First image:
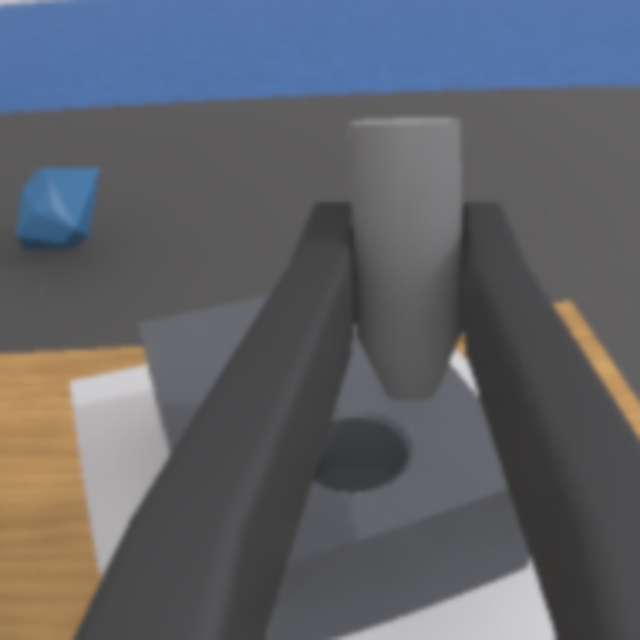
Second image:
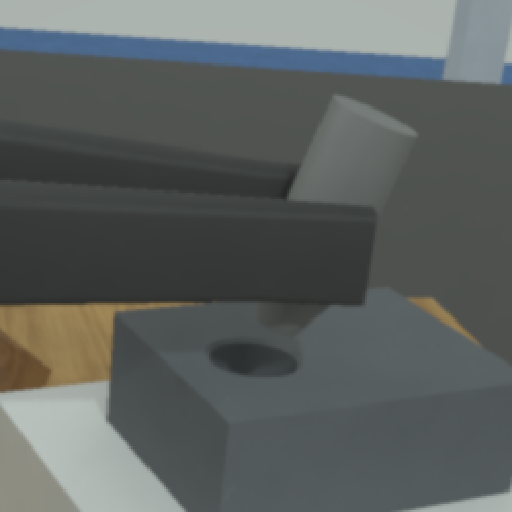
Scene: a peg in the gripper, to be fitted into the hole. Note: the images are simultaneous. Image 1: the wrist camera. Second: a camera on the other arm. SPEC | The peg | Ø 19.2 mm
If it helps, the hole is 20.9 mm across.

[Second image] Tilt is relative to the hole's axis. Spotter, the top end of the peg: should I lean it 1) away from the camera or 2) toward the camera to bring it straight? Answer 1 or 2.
2
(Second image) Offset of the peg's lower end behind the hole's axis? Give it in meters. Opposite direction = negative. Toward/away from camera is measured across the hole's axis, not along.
-0.0106
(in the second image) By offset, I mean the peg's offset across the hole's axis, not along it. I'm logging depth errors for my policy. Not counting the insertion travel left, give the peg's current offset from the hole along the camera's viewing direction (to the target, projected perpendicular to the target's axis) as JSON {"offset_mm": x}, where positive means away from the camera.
{"offset_mm": -10.6}
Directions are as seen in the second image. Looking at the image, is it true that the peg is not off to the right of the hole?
No
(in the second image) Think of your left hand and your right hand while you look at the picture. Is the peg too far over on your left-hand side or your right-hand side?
It's too far over on the right-hand side.
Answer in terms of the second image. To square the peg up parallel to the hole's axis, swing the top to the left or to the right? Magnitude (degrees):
17° left
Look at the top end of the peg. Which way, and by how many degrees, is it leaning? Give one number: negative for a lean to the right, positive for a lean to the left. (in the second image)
-17°
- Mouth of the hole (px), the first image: (353, 449)
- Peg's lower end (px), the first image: (411, 391)
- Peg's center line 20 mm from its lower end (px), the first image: (408, 288)
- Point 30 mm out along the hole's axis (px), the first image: (346, 324)
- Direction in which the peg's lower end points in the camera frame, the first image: [0.02, 0.99, 0.11]
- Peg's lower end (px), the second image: (276, 325)
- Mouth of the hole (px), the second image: (253, 356)
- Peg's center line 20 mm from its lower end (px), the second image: (314, 245)
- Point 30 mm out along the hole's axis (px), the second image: (268, 232)
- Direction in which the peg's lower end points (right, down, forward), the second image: [-0.39, 0.84, 0.38]
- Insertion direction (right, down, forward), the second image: [-0.10, 0.89, 0.44]
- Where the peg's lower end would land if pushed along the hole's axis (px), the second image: (270, 377)
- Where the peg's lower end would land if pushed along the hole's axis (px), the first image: (410, 439)
